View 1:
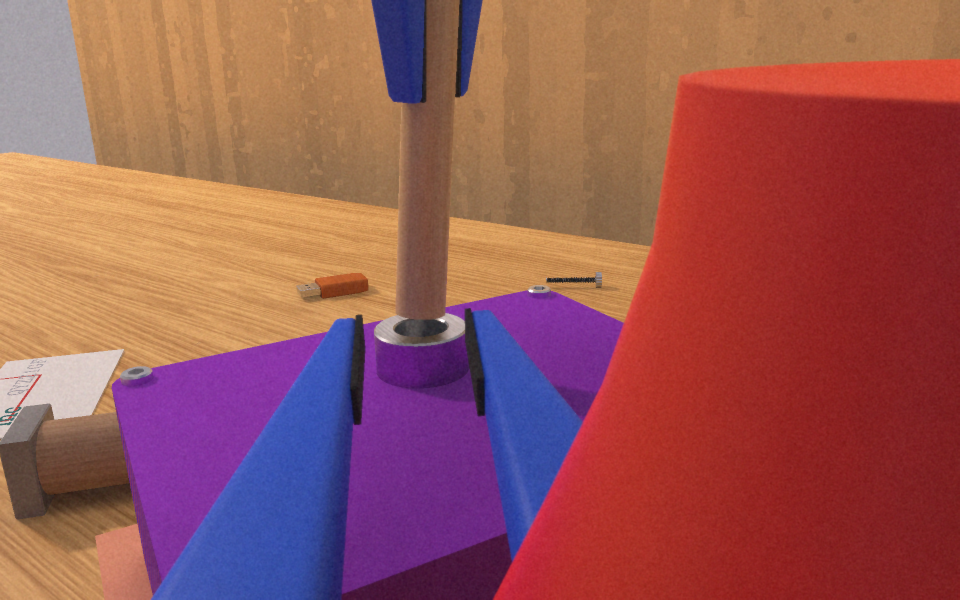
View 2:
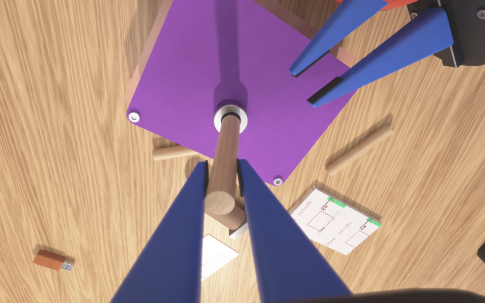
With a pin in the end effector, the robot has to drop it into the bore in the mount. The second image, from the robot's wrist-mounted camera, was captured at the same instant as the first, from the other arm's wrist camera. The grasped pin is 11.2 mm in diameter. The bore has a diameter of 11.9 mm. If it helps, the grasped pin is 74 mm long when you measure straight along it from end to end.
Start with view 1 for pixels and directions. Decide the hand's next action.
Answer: Swing the pin's back end 5° left and 4° closer to the camera, pivoting on its leading end. Then slide it straight in.
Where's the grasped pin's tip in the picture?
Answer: (420,312)
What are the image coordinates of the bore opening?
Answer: (420,326)
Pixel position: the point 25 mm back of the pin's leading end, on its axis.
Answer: (424,201)
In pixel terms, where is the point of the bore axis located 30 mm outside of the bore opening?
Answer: (414,194)
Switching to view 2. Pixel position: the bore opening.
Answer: (231,121)
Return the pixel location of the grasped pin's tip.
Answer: (230,123)
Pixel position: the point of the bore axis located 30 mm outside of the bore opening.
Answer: (234,145)
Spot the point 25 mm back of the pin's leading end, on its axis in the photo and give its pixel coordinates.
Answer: (228,142)
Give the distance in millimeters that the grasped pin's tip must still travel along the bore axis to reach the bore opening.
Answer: 3.2 mm
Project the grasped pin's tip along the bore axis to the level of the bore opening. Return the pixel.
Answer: (230,121)
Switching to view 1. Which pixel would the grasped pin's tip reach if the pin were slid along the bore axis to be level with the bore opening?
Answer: (421,326)
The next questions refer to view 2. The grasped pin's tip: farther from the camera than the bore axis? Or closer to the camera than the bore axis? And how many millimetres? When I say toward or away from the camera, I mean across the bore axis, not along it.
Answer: 0.1 mm farther
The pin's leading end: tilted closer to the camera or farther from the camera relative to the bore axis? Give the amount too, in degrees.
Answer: 2° farther
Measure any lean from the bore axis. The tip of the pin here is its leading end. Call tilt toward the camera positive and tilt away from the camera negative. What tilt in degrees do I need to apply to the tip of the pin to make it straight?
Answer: +2°
